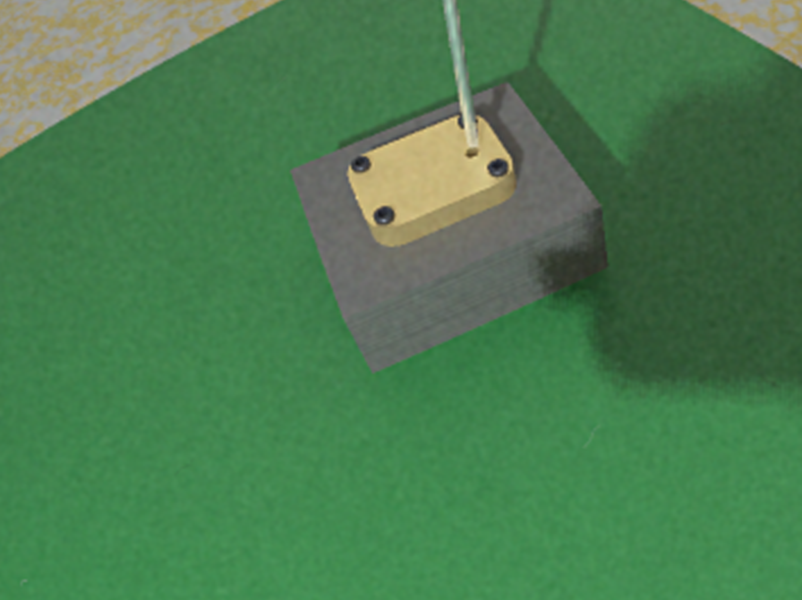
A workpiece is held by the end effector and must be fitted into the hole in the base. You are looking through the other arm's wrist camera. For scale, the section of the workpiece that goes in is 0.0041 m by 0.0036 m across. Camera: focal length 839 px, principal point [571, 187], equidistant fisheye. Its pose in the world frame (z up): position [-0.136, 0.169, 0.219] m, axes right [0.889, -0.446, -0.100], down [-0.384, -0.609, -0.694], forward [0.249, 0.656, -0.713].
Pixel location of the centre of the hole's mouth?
[471, 152]
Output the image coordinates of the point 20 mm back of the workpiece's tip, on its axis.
[465, 93]
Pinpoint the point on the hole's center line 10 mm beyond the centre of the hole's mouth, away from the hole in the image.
[466, 129]
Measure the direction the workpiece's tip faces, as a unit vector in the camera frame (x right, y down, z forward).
[0.07, 0.76, 0.65]
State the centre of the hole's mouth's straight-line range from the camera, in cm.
27.1 cm
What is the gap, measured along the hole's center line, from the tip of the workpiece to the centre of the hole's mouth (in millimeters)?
1.2
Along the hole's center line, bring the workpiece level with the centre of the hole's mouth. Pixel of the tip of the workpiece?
[474, 147]
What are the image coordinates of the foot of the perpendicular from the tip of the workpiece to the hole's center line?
[471, 149]
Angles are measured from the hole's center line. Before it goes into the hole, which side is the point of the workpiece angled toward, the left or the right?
It's angled toward the left.
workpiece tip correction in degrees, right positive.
3
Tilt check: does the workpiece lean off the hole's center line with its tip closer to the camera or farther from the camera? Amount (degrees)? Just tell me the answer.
4° closer
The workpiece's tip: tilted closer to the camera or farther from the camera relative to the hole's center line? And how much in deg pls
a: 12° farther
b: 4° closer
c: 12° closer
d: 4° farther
b
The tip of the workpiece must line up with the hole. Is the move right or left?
left
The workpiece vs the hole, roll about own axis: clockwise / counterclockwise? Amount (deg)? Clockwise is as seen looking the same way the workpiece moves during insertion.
Can't tell exactly from this view: probably between 44° clockwise and 18° counterclockwise. I'd look again from closer, or from another side.
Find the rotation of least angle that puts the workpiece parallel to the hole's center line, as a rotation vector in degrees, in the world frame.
[4, -4, 0]
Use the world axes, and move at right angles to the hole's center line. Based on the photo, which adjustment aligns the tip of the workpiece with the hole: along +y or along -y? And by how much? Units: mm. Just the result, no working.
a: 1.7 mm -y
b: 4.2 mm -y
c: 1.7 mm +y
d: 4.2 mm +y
a
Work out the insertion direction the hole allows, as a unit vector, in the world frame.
[0.00, 0.00, -1.00]
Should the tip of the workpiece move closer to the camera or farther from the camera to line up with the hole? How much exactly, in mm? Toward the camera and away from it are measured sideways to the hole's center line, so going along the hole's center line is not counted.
2.1 mm closer
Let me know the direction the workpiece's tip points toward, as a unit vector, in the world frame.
[-0.07, -0.06, -1.00]
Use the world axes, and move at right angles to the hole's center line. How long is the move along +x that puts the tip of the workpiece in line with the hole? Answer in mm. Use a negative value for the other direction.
-1.6
